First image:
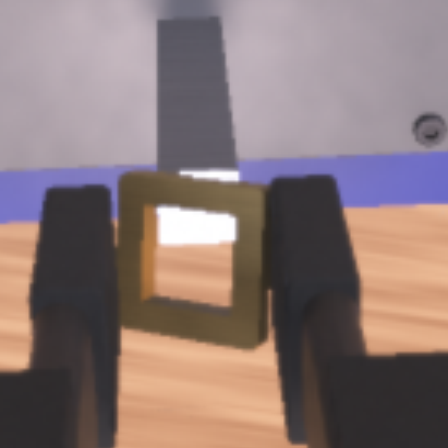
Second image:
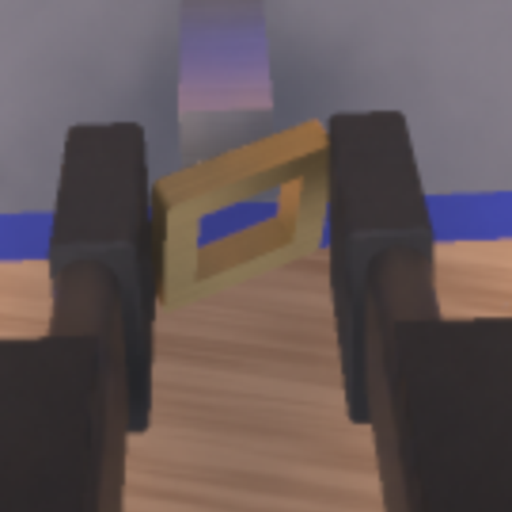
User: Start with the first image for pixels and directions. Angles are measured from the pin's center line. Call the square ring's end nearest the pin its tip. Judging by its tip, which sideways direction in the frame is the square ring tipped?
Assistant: Right

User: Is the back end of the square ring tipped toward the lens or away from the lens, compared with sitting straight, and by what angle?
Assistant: Toward the lens, 22°
